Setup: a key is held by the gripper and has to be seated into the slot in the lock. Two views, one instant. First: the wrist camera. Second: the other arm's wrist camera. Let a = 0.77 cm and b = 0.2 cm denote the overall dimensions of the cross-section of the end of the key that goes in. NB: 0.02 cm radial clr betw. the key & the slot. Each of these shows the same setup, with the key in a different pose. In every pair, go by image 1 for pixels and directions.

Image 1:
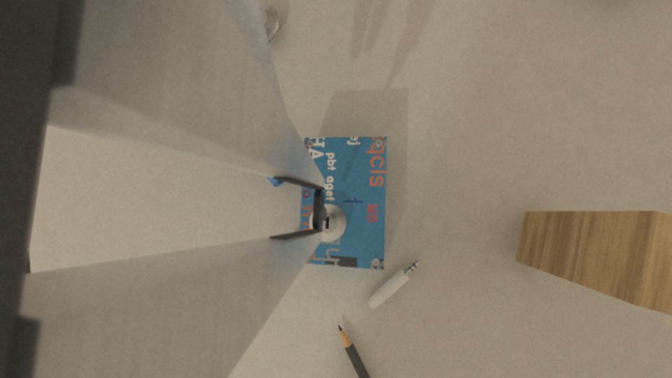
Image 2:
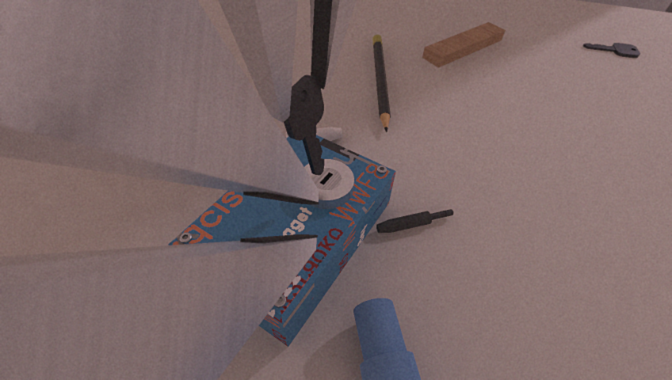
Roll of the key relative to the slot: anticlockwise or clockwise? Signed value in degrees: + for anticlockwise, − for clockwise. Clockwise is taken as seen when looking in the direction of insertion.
0

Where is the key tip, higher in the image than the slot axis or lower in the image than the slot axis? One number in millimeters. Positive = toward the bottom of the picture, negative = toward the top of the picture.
-4.7

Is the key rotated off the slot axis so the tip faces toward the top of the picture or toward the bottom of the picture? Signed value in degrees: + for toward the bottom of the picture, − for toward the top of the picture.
6

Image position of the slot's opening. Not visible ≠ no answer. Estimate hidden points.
(327, 222)

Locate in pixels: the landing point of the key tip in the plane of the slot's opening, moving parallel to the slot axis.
(328, 215)

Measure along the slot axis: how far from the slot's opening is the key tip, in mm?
8.0 mm

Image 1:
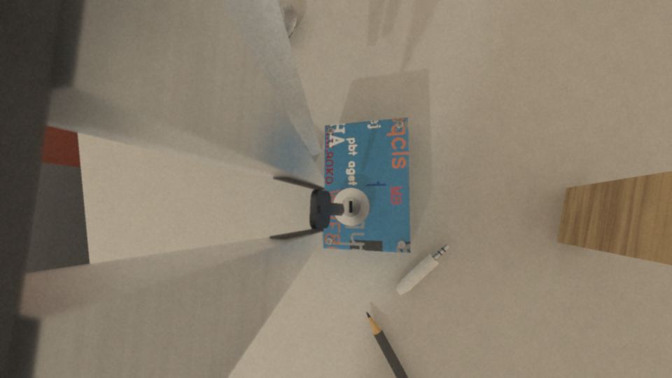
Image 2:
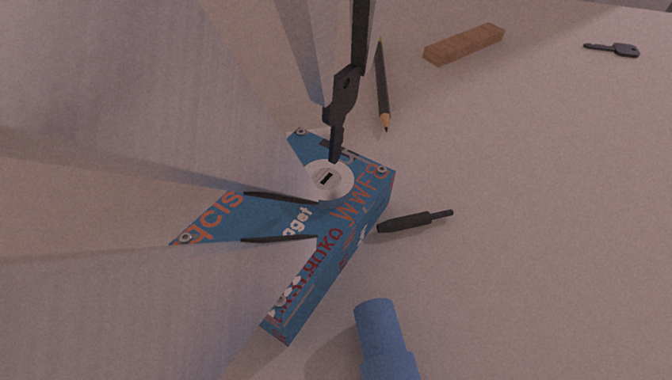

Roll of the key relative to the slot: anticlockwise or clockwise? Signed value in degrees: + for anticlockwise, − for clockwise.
-2

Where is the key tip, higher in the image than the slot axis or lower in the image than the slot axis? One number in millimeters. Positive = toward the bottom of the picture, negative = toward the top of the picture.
2.3

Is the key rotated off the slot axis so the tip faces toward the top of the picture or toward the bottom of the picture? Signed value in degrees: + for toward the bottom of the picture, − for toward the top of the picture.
0

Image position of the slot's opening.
(350, 206)

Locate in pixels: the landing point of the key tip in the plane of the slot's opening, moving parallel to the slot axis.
(346, 210)

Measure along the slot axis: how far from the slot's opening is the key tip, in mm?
10.4 mm

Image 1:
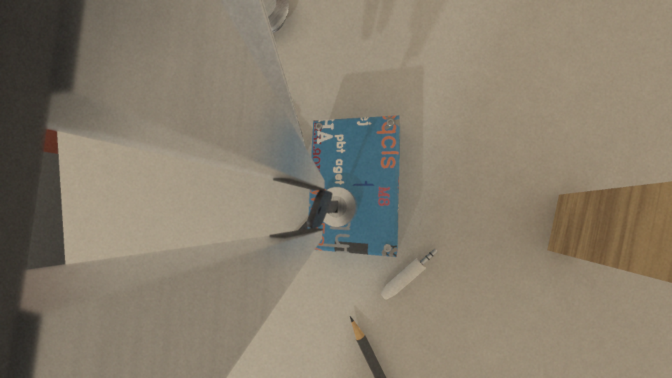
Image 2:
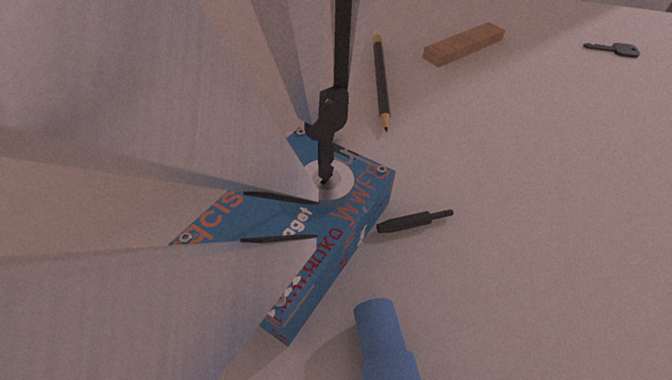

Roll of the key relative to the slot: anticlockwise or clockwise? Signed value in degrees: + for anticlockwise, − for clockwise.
-19

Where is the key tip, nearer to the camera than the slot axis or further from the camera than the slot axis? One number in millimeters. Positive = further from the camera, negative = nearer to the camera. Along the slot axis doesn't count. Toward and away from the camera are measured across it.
0.0

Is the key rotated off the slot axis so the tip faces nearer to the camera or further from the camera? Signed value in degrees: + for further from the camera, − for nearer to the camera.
2

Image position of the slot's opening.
(336, 206)

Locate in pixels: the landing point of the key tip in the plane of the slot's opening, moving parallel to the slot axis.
(336, 206)

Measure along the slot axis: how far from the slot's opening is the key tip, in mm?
0.2 mm

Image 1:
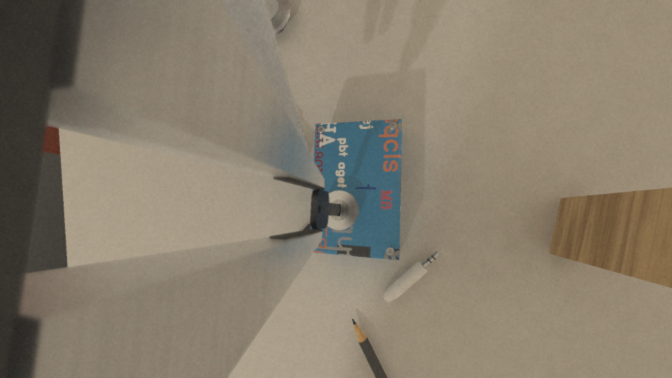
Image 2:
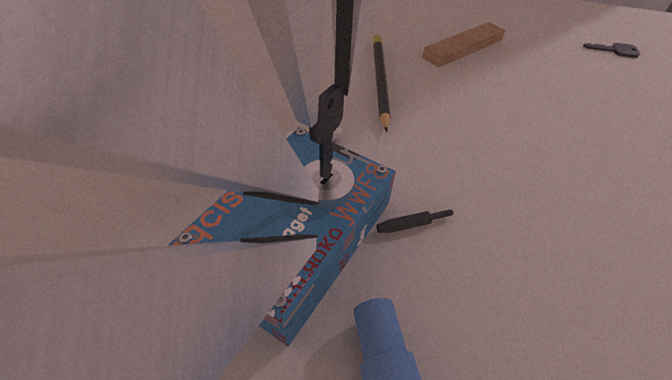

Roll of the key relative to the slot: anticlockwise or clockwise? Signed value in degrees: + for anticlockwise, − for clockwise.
0

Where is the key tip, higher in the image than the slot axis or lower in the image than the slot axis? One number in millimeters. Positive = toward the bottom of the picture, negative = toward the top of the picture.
0.0

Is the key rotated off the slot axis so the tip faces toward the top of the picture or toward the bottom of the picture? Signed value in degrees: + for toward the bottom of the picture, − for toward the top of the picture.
0

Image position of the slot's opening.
(338, 210)

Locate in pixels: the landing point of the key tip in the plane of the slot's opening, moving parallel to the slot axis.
(338, 210)

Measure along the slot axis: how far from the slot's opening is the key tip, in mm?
1.4 mm
